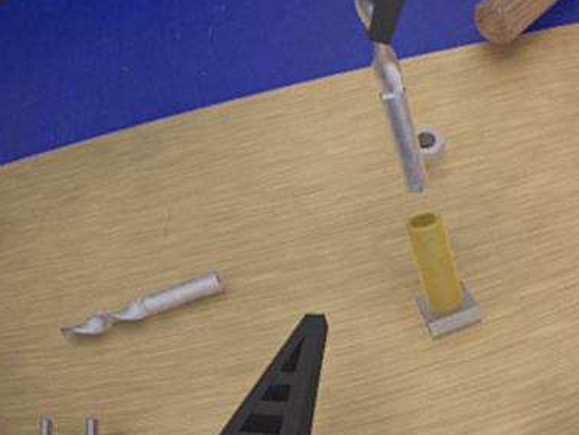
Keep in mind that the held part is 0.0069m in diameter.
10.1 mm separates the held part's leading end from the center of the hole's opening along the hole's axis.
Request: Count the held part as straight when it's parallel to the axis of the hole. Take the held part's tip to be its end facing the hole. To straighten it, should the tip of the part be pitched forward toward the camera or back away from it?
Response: The tip should be pitched forward toward the camera.

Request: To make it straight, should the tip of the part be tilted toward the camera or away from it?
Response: The tip should be tilted 7.4° toward the camera.

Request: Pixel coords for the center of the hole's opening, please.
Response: [423, 220]

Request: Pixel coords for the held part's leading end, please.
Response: [417, 188]

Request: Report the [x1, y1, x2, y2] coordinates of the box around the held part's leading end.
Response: [407, 182, 427, 193]

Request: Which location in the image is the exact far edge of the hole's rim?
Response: [422, 214]

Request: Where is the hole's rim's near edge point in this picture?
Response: [425, 226]

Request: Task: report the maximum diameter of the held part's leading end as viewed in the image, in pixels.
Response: 20

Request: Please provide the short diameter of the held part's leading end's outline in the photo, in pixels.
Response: 10

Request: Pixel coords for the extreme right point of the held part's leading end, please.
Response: [427, 185]

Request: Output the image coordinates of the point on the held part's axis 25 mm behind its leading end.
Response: [395, 104]

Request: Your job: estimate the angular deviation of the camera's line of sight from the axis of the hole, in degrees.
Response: 63.5

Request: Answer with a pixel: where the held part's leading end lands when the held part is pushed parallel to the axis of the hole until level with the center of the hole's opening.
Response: [425, 220]
